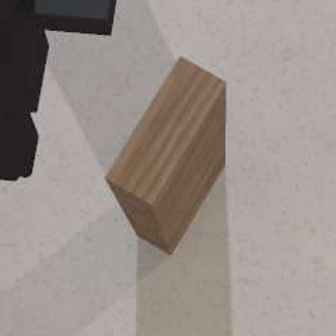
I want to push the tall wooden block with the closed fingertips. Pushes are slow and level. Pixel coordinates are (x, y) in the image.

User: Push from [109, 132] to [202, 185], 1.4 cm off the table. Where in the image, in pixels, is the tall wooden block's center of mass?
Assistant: [174, 170]

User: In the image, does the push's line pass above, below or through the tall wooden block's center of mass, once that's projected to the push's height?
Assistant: Above it

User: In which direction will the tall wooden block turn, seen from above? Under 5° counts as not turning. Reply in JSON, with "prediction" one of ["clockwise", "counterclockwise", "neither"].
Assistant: {"prediction": "clockwise"}
